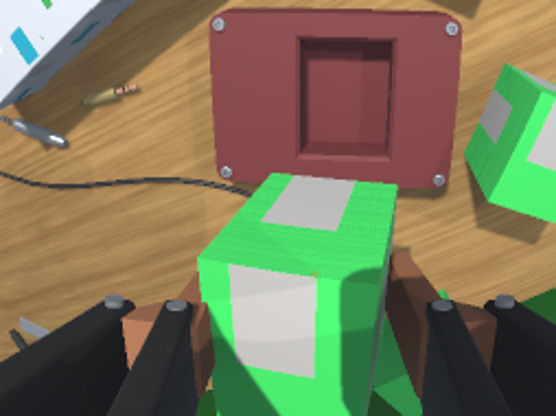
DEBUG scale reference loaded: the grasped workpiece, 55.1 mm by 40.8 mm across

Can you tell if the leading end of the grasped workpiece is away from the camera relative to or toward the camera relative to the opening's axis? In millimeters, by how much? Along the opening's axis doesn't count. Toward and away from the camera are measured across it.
Away, 26.9 mm
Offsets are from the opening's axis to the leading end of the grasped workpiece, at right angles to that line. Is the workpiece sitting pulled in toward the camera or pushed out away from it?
Pushed out away from the camera, 26.9 mm.
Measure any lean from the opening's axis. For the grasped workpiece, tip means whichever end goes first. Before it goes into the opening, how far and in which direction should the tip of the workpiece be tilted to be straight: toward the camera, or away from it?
4° toward the camera
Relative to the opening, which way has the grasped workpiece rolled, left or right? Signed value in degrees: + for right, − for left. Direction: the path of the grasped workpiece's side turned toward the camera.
0
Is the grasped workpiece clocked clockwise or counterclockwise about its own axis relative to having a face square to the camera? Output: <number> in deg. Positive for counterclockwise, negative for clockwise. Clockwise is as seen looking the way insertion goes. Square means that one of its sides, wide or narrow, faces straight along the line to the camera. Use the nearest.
17
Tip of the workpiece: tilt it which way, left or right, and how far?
9° to the left
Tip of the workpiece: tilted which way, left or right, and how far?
9° to the right
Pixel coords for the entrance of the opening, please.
[345, 101]
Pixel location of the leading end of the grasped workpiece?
[331, 253]
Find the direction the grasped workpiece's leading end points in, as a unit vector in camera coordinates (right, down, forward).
[0.23, -0.19, 0.95]
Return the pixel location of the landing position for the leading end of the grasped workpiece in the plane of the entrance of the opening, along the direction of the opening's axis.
[339, 152]
